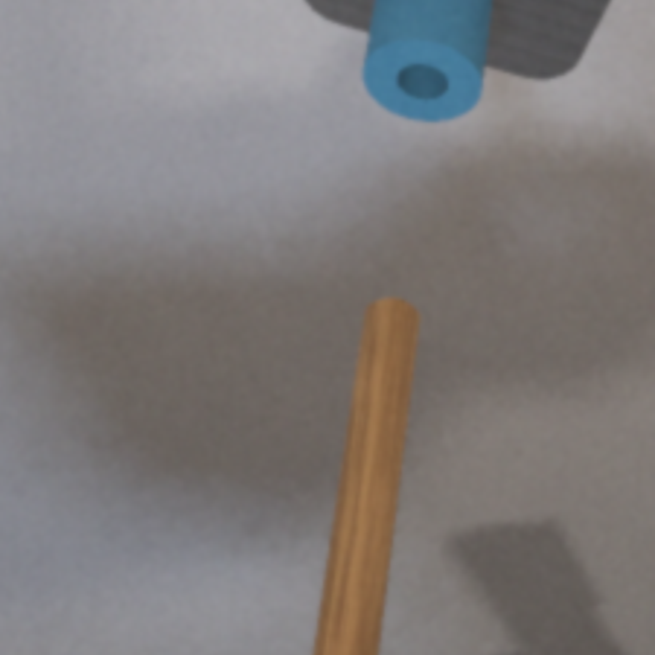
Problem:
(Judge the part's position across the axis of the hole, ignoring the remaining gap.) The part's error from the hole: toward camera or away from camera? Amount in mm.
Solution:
Toward camera, 1.4 mm.
